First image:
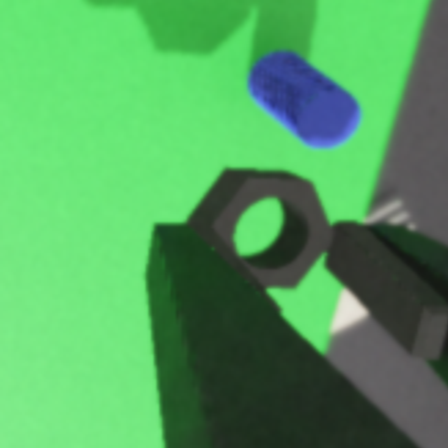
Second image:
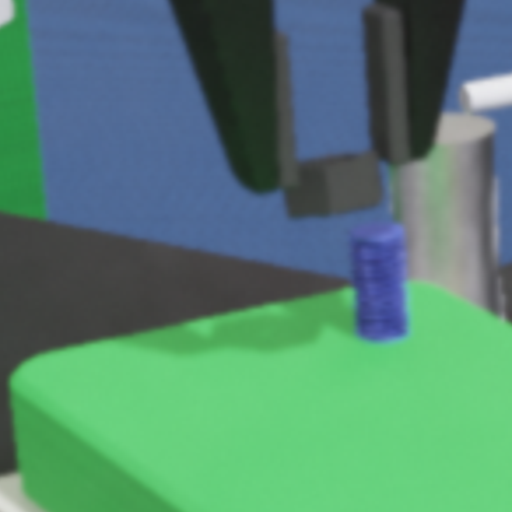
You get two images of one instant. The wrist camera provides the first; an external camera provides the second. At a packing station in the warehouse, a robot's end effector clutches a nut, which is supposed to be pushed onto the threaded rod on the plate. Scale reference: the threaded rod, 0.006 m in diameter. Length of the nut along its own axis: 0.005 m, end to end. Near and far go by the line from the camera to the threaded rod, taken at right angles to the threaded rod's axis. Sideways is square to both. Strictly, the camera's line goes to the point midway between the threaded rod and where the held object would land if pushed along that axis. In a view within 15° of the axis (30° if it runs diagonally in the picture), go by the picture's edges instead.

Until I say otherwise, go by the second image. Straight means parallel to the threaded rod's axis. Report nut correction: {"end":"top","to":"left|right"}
{"end":"top","to":"right"}
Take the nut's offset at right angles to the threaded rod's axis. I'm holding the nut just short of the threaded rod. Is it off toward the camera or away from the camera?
It's off toward the camera.
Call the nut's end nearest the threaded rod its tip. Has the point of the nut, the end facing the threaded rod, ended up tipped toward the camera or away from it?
Toward the camera
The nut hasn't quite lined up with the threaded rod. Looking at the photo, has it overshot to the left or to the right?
It has overshot to the left.
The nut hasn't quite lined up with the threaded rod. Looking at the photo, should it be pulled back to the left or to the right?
It should be pulled back to the right.
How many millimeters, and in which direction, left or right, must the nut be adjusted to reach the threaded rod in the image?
4 mm, right
